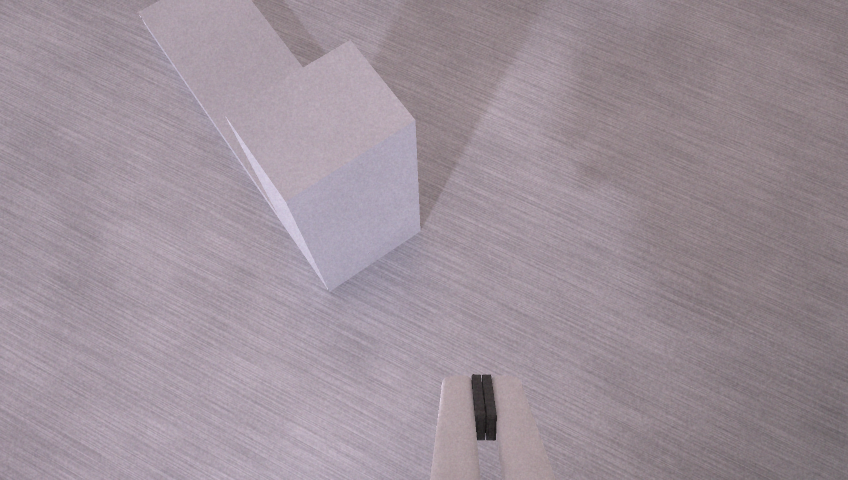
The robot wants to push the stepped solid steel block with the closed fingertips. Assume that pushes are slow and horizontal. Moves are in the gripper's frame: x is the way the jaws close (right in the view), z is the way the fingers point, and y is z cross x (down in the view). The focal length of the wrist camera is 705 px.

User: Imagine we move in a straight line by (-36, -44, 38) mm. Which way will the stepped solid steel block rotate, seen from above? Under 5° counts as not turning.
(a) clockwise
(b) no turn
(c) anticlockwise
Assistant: b

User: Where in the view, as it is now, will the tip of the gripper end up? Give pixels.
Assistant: (323, 139)

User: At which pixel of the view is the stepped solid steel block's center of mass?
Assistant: (305, 146)

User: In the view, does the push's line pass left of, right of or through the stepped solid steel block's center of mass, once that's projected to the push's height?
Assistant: Through it

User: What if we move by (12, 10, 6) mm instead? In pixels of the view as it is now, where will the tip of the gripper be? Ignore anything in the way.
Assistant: (531, 410)

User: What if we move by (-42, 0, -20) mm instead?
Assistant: (257, 442)
